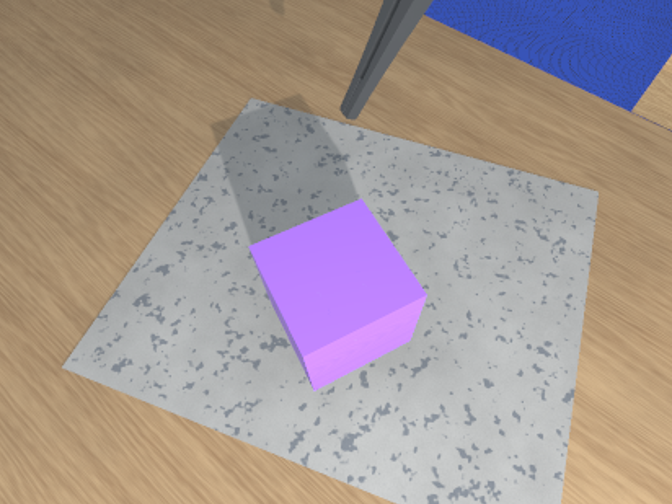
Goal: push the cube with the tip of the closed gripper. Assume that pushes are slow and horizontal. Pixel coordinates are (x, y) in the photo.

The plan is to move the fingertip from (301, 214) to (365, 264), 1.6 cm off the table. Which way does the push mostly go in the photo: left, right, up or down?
right

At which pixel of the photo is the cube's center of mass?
(337, 298)

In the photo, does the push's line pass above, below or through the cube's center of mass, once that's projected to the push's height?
Above it

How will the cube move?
It slides, and turns clockwise by about 20° (seen from above).
